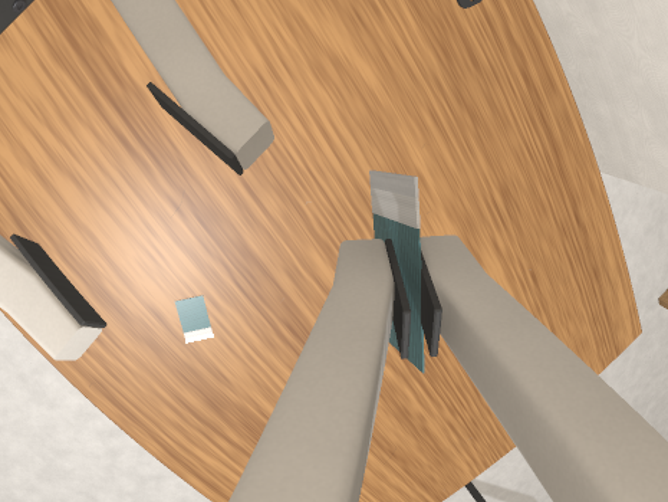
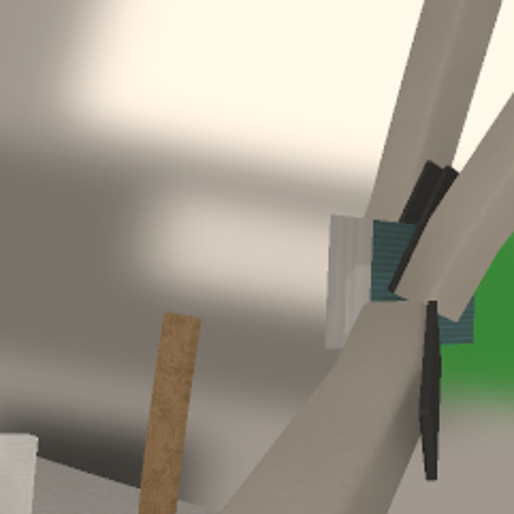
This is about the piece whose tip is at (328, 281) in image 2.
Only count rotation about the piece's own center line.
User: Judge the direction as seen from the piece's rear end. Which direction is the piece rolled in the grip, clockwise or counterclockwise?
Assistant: clockwise
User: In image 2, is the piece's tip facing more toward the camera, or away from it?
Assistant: toward
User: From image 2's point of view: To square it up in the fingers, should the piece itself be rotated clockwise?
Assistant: yes
